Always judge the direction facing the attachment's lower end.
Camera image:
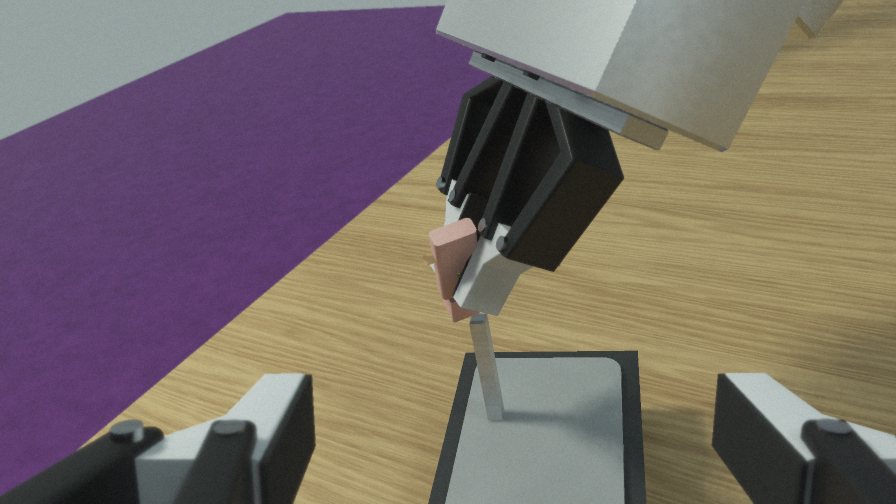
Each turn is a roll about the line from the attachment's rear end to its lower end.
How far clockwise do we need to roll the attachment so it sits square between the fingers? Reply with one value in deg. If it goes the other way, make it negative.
1
